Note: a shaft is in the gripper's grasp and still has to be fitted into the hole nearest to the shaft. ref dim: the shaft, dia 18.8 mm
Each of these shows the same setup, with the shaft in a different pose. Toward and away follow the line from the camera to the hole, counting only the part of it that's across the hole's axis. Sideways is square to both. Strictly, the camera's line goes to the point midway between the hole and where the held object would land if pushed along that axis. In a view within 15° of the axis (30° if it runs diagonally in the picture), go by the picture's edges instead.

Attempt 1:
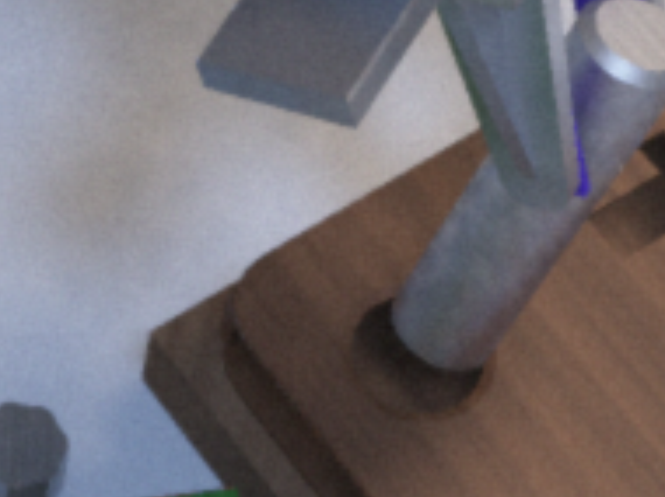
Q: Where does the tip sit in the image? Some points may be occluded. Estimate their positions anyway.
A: (438, 331)
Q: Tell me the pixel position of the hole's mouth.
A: (418, 351)
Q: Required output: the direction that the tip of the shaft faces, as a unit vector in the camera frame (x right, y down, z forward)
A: [-0.27, 0.61, 0.74]

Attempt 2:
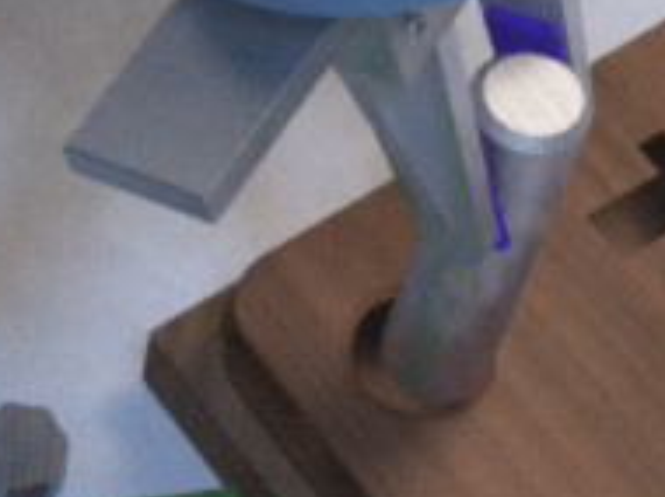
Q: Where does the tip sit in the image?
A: (432, 361)
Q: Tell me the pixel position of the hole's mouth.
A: (418, 351)
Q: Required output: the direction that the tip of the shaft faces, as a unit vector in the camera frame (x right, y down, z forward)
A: [-0.05, 0.55, 0.83]

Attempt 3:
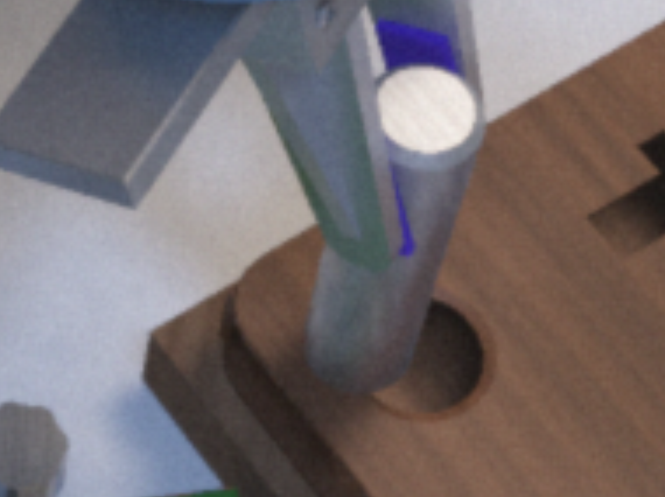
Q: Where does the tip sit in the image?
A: (355, 349)
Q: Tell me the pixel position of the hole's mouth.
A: (418, 351)
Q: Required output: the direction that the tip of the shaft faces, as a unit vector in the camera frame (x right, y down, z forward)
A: [-0.01, 0.50, 0.86]

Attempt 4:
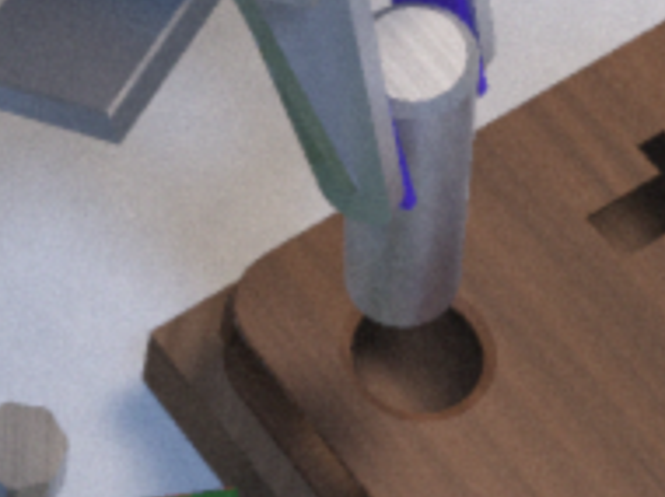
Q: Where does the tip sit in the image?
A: (402, 278)
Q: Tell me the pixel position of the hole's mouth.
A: (418, 351)
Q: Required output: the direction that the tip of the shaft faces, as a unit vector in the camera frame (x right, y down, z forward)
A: [0.12, 0.43, 0.89]

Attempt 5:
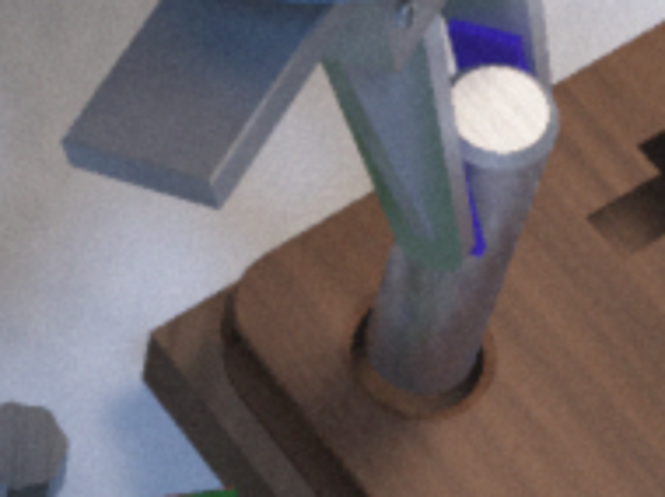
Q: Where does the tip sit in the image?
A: (418, 349)
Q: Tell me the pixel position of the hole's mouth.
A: (418, 351)
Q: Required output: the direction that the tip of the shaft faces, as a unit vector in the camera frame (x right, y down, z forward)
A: [-0.01, 0.50, 0.86]
